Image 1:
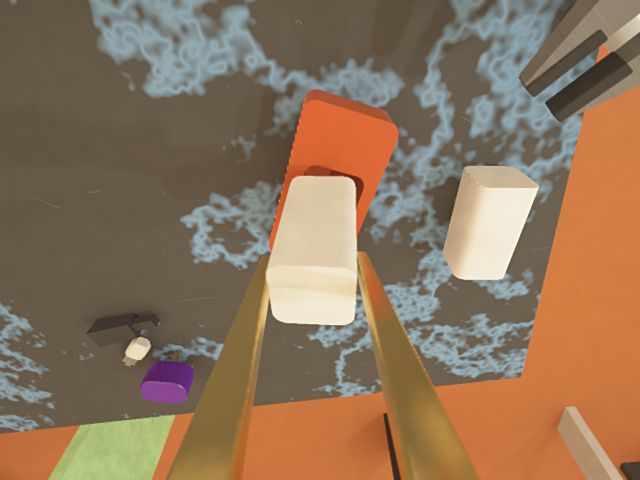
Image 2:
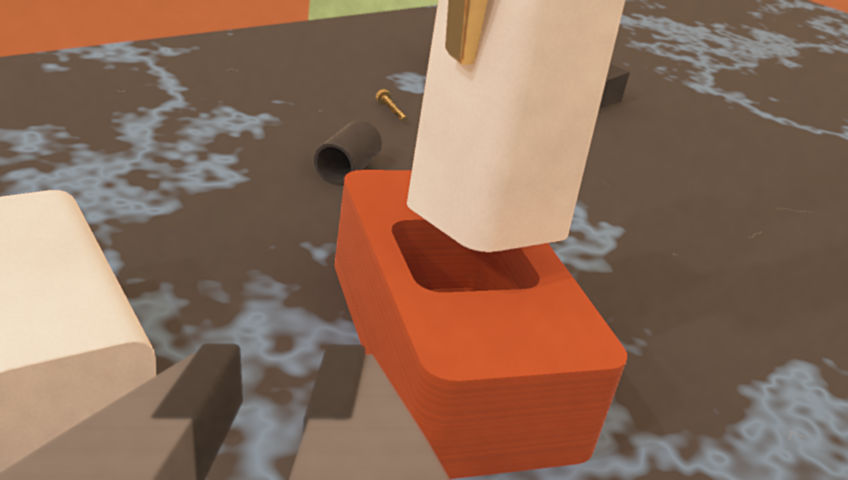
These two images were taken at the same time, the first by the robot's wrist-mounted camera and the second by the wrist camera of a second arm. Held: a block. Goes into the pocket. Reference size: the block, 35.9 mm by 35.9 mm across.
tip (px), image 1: (322, 204)
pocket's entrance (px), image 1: (328, 198)
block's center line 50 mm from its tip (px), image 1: (315, 264)
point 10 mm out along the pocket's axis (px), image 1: (328, 206)
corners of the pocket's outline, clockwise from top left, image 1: (307, 162), (367, 179), (347, 230), (291, 216)
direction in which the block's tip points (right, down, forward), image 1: [0.07, -0.64, 0.77]
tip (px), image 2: (486, 219)
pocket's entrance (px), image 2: (464, 252)
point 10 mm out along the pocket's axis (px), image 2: (470, 222)
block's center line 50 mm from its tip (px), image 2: (522, 39)
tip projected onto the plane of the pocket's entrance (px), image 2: (478, 255)
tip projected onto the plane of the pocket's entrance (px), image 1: (322, 194)
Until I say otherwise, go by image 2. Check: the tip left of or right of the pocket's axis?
right
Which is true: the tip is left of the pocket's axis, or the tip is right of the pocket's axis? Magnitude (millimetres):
right, 4.3 mm
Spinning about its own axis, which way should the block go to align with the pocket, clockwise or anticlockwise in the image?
It should go clockwise.
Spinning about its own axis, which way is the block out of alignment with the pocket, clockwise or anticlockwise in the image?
It's out anticlockwise.
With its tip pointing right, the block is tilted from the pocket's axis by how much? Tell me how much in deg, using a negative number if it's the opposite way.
1
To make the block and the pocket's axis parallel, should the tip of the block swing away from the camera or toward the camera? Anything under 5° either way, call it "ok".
away
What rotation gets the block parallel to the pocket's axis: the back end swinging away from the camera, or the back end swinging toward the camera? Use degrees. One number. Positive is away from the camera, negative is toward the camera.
-8
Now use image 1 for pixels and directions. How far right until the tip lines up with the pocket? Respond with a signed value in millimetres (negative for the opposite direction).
3.3
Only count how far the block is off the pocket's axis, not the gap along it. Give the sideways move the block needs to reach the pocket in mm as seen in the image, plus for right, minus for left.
+3.3 mm
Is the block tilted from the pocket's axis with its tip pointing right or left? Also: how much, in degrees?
right, 4°
